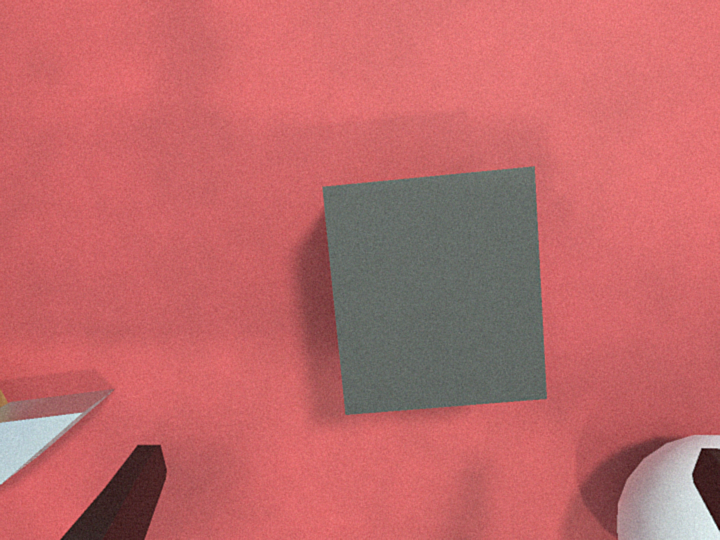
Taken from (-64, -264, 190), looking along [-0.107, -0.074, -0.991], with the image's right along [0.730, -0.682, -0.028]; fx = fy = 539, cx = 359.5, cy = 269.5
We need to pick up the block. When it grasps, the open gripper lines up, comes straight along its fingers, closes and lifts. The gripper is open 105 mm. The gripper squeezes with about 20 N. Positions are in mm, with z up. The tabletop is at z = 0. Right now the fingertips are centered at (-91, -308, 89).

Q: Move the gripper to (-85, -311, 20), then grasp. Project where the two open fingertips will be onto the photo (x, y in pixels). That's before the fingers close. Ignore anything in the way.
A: (264, 351) and (589, 352)

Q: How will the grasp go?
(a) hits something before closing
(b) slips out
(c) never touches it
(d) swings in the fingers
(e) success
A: e

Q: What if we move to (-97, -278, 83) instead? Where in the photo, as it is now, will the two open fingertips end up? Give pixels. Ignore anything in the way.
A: (56, 359) and (563, 360)

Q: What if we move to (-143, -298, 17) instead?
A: (119, 434) and (427, 436)

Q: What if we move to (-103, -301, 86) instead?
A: (104, 462) and (618, 466)

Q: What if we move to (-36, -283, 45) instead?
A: (304, 180) and (705, 177)

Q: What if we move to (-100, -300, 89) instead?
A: (104, 454) and (633, 458)
